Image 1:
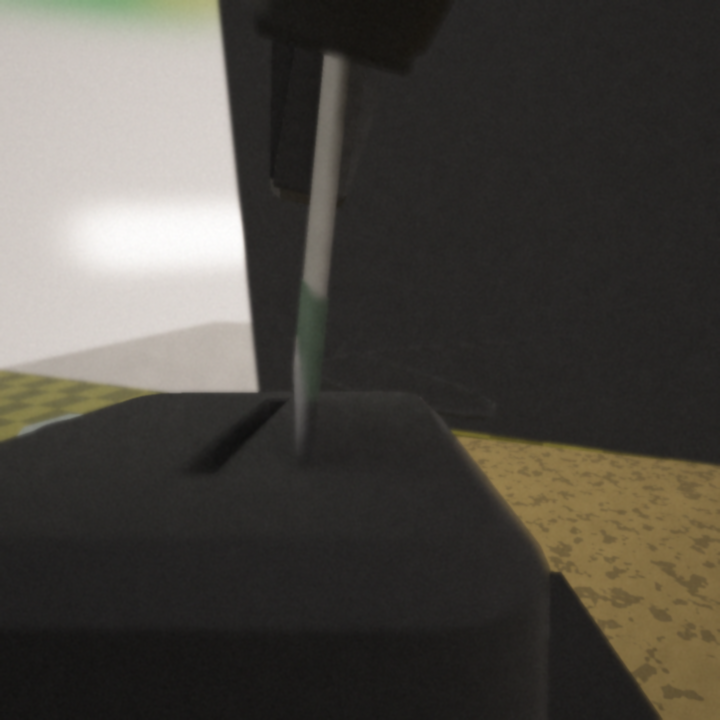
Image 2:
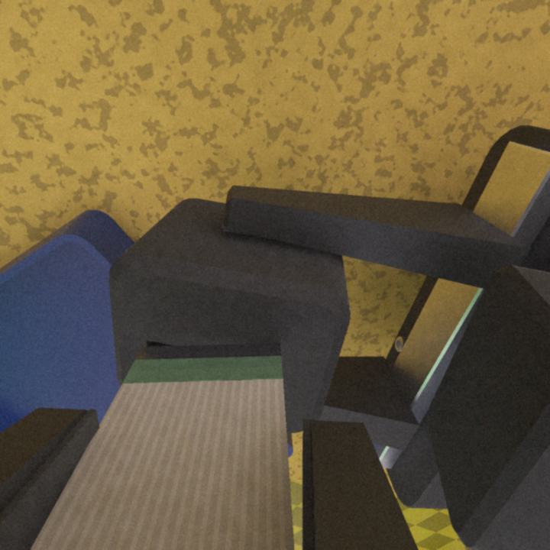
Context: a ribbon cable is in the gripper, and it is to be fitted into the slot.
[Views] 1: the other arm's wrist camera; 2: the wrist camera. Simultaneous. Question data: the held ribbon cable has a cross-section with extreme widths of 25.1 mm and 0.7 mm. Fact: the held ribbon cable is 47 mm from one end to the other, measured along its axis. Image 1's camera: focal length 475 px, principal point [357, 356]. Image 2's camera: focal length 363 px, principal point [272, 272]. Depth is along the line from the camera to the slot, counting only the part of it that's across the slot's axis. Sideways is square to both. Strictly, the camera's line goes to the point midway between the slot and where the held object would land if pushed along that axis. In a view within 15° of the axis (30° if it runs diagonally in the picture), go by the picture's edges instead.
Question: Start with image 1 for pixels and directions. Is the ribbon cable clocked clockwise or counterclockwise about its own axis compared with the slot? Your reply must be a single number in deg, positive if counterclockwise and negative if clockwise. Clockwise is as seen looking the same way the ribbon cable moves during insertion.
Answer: 10
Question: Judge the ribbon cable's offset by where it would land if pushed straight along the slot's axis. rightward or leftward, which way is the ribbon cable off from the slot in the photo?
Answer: rightward
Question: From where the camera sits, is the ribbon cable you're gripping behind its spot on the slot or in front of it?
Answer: In front
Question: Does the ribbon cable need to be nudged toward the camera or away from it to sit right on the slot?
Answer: Away from it
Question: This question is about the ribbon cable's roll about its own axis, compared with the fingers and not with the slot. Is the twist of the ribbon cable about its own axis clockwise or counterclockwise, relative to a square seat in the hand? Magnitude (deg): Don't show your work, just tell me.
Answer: 0°
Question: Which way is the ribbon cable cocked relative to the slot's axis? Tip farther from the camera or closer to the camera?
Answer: farther
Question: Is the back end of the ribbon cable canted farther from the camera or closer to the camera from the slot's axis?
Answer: closer
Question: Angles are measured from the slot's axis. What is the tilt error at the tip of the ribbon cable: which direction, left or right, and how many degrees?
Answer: Left, 6°
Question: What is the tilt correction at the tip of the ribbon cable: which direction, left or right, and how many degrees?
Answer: Right, 6°
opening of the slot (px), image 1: [249, 423]
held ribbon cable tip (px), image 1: [299, 403]
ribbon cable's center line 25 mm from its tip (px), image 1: [330, 87]
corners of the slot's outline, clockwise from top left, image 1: [176, 472], [269, 398], [287, 398], [211, 472]
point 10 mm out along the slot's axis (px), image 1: [246, 306]
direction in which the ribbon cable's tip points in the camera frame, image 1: [-0.12, 0.98, 0.18]
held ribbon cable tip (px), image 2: [211, 346]
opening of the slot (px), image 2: [212, 357]
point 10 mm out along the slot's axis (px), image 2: [197, 397]
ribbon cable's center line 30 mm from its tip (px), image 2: [172, 506]
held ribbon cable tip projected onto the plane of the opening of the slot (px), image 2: [214, 340]
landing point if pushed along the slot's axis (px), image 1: [299, 423]
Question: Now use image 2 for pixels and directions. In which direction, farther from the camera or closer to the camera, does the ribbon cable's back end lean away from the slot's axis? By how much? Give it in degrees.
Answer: closer, 8°
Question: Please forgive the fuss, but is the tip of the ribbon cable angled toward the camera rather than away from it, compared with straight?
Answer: No
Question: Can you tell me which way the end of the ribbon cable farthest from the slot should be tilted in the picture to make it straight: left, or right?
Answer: Left
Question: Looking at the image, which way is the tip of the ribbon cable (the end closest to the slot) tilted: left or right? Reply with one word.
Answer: left
